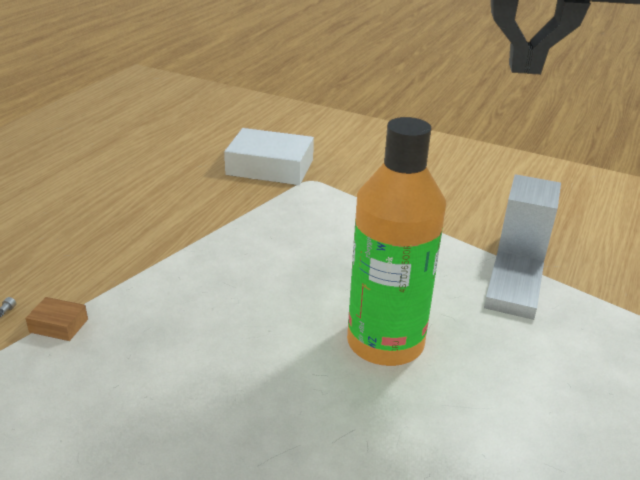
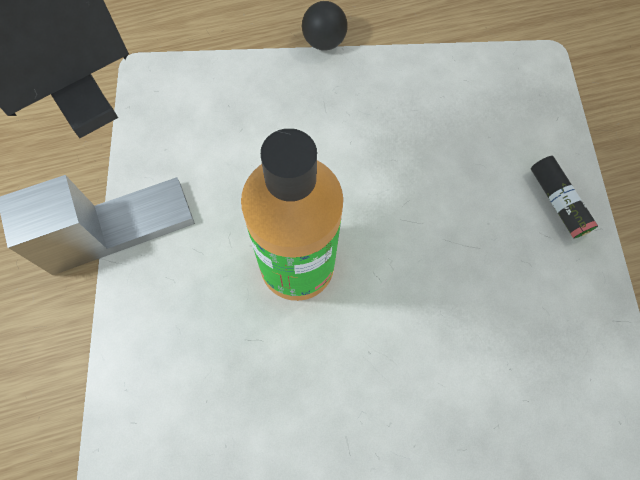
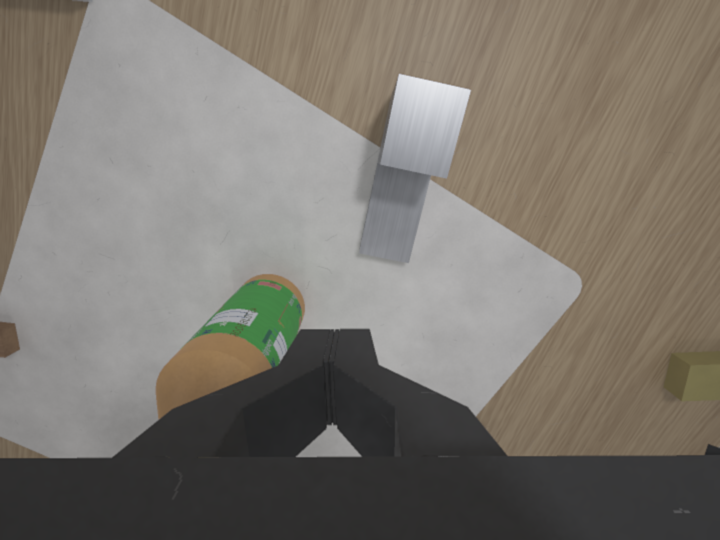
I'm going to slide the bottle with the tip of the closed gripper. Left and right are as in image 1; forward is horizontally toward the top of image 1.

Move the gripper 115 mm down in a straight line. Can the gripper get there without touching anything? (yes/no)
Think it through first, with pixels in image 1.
Path of the gripper's tip: (524, 69) to (496, 211)
Height above the table: 197 mm to 81 mm
Nothing is in the way.
Answer: yes
